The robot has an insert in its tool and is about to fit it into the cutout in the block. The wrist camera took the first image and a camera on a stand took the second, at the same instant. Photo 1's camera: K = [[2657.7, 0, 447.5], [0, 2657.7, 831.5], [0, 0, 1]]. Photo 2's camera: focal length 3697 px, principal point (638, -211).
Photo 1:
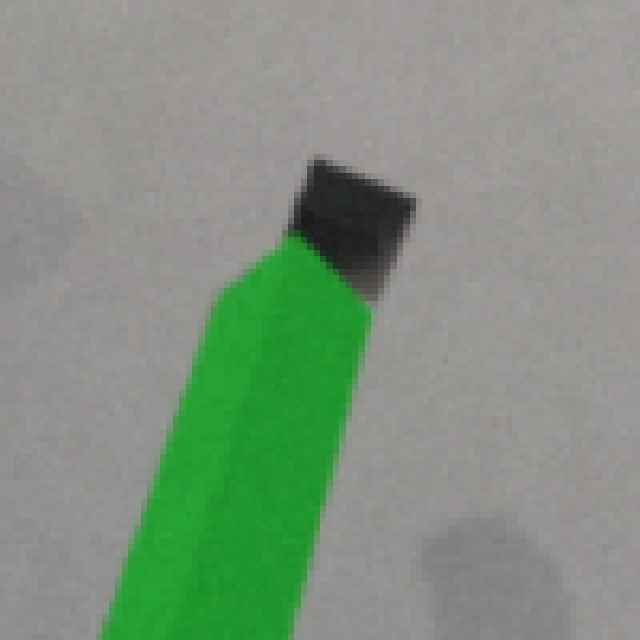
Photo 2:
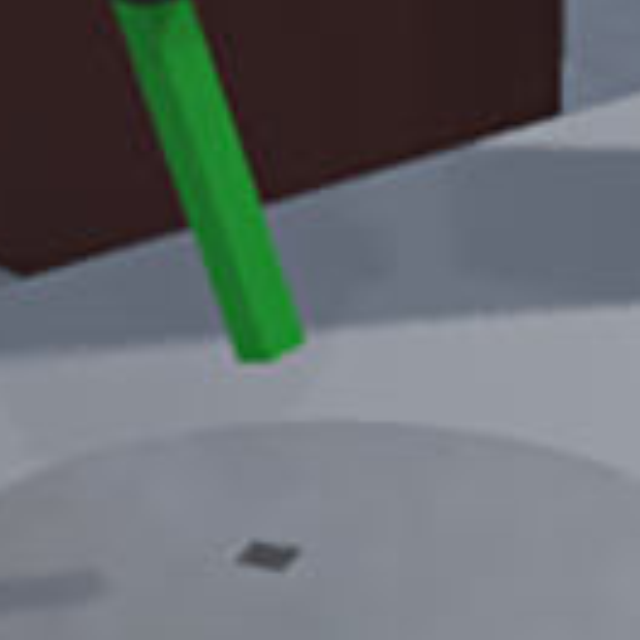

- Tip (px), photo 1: (294, 303)
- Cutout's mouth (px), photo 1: (346, 231)
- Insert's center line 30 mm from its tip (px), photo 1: (214, 572)
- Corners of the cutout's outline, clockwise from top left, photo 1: (315, 157), (419, 201), (377, 304), (274, 262)
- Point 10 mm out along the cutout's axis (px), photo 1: (344, 254)
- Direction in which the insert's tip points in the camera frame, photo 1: [0.11, -0.66, 0.74]
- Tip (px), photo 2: (272, 353)
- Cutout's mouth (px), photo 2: (266, 555)
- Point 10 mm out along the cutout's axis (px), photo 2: (267, 492)
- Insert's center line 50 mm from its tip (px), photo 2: (163, 34)
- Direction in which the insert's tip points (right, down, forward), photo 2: [0.31, 0.94, 0.12]
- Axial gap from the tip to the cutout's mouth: 31 mm
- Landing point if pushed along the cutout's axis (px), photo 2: (268, 546)
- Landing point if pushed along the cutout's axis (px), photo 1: (307, 227)
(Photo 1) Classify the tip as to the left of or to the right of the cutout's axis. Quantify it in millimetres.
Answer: Left, 3 mm
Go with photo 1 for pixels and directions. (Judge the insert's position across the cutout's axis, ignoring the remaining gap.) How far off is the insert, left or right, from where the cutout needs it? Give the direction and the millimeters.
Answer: 3 mm left
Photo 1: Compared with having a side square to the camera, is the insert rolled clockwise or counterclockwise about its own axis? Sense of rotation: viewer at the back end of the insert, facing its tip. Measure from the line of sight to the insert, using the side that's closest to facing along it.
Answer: Clockwise
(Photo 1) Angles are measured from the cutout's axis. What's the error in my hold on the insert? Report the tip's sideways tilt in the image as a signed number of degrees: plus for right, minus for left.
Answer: 7°
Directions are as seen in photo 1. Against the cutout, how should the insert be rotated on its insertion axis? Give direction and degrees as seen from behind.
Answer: Anticlockwise 25°
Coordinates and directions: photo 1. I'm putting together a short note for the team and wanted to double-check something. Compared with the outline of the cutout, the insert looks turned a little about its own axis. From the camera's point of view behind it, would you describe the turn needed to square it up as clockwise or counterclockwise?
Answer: Counterclockwise
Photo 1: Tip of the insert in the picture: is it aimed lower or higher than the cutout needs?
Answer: higher
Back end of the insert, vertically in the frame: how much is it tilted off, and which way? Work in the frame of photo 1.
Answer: 20°, down
